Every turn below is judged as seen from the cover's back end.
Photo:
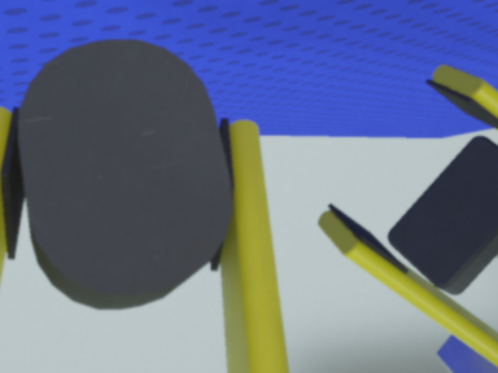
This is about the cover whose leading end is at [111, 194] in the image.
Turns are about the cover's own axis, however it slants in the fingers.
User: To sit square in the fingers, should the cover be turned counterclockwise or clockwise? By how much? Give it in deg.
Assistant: 13° clockwise
